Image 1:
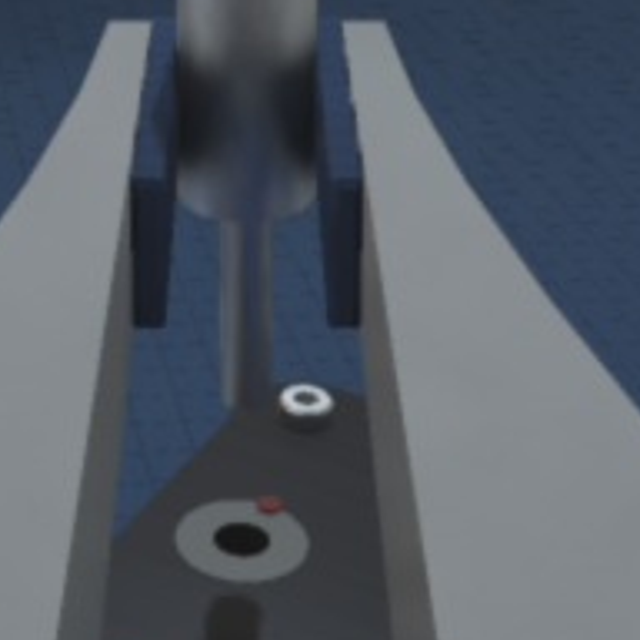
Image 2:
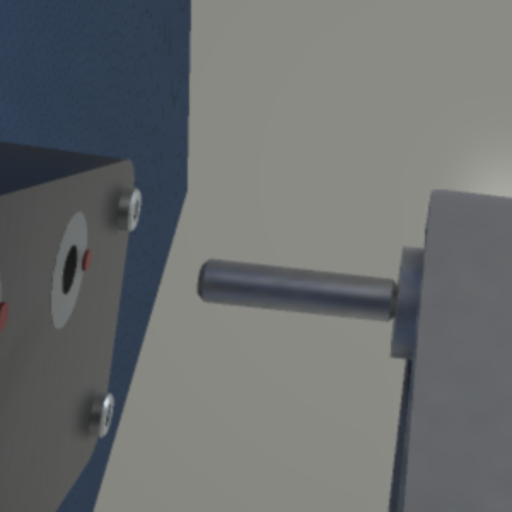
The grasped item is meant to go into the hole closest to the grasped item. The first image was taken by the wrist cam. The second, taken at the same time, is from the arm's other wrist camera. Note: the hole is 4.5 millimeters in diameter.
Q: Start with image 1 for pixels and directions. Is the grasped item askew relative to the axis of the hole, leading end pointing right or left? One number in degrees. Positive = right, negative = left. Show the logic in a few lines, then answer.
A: Leading end at (246, 402)
30 mm back along its center line: (246, 40)
If it were straight, that would be at (271, 33)
The difference has a component of 23.7 px left
At about 13.46 px/mm, that's 23.7 / 13.46 = 1.8 mm
Its back end leans asin(1.8 / 30) = 3° that way, so its leading end points right
Answer: 3

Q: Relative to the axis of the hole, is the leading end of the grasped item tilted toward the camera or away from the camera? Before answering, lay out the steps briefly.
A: Leading end at (246, 402)
30 mm back along its center line: (246, 40)
If it were straight, that would be at (271, 33)
The difference has a component of 7.5 px toward the camera
At about 4.42 px/mm, that's 7.5 / 4.42 = 1.7 mm
Its back end leans asin(1.7 / 30) = 3° that way, so its leading end points away from the camera
Answer: Away
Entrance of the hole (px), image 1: (241, 540)
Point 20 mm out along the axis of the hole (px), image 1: (257, 303)
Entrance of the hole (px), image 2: (69, 269)
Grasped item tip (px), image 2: (200, 279)
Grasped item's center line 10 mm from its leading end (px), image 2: (310, 291)
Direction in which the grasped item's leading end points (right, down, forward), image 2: [-0.99, -0.12, -0.07]
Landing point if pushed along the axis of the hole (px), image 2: (71, 263)
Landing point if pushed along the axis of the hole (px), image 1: (237, 535)

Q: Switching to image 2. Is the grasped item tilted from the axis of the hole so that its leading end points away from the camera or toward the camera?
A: Away

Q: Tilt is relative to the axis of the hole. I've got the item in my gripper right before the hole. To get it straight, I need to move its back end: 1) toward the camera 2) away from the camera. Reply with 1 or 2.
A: 2
